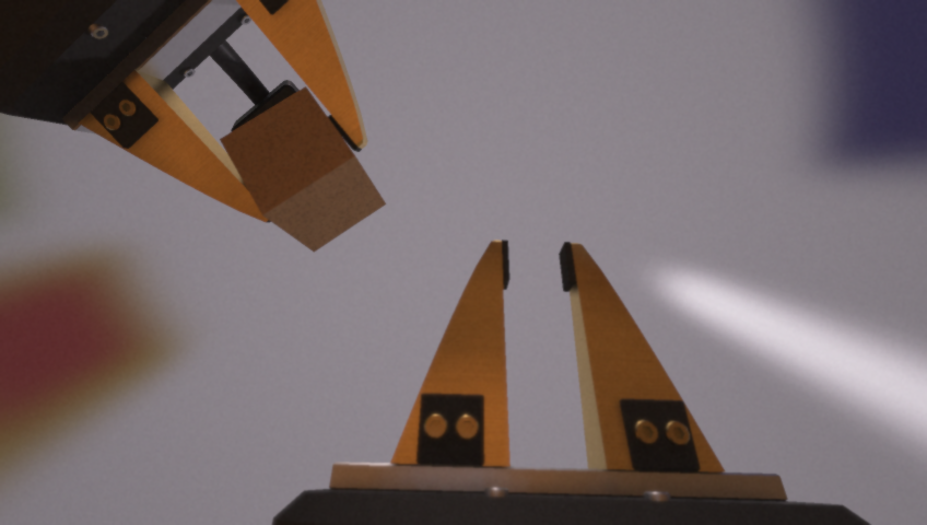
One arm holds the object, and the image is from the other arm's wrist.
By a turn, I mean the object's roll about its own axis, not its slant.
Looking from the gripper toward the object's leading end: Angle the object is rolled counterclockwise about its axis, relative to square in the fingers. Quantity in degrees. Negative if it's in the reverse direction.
12
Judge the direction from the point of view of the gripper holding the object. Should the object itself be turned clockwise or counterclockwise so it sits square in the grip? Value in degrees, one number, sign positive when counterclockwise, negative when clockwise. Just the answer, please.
-12
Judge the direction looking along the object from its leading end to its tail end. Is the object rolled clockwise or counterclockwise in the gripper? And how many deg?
clockwise, 12°
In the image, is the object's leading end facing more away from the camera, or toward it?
toward
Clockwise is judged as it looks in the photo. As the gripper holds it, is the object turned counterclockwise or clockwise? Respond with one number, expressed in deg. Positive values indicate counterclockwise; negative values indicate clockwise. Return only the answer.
-12
